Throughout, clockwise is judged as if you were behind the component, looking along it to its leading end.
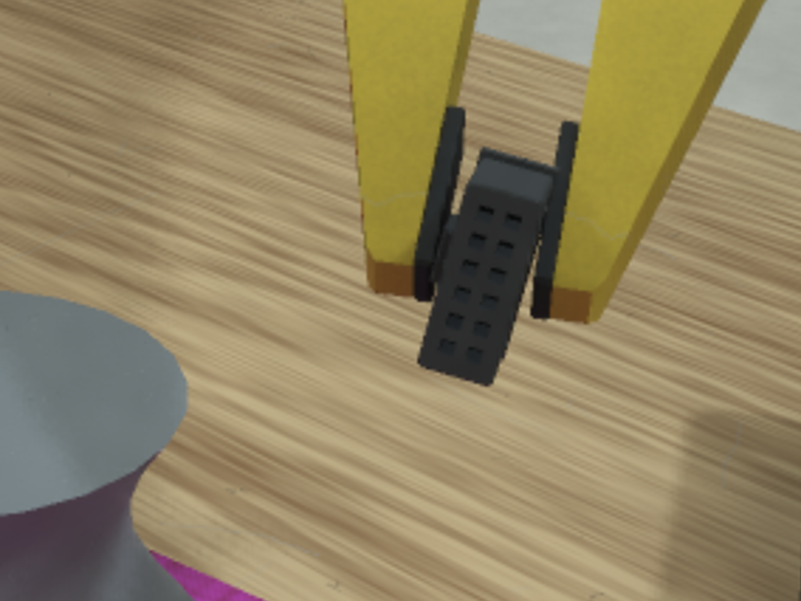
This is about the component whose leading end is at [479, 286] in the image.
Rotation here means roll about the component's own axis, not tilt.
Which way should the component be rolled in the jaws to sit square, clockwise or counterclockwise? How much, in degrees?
8.0° clockwise

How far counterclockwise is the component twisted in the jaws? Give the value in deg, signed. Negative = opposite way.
8.0
